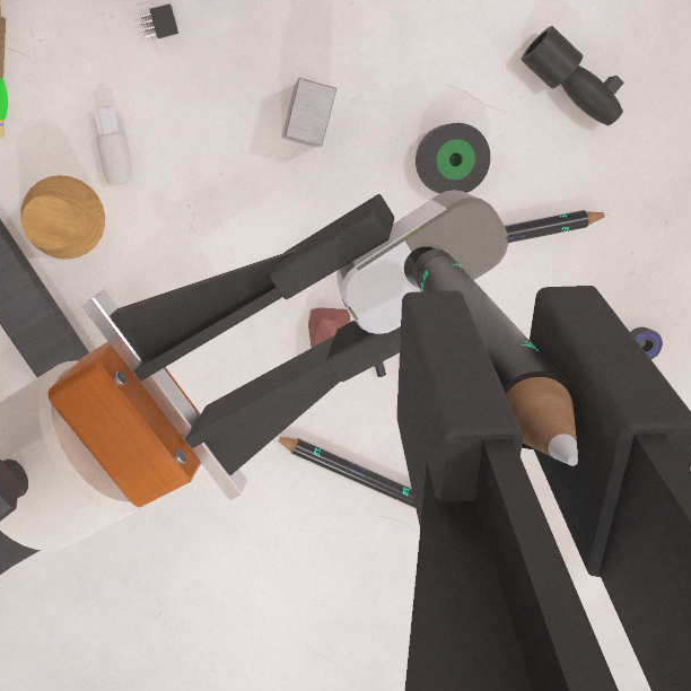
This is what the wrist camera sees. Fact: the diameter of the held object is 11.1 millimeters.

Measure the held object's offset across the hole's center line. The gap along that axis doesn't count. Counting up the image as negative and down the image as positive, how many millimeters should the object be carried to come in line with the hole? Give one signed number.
+2 mm
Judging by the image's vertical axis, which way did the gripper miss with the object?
Up
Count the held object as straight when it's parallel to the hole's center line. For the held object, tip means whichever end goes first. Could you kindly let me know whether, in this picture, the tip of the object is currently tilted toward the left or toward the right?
The tip is tilted toward the right.
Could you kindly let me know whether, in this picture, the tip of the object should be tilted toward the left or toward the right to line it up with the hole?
The tip should be tilted toward the left.
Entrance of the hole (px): [425, 268]
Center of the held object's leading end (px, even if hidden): [434, 270]
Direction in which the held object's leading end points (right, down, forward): [0.05, -0.30, 0.95]
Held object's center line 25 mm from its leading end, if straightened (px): [453, 290]
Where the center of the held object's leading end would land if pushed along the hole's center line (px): [424, 260]
